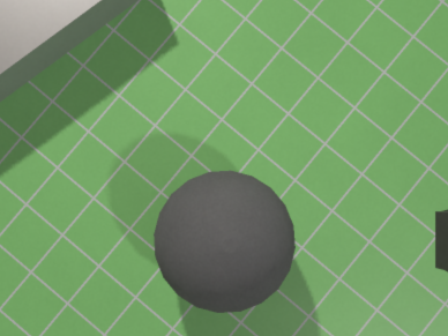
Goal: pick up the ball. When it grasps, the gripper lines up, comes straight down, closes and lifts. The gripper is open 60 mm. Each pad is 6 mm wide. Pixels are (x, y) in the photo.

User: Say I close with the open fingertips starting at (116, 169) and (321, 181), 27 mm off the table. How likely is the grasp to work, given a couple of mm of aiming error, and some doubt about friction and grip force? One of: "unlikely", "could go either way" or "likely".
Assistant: unlikely
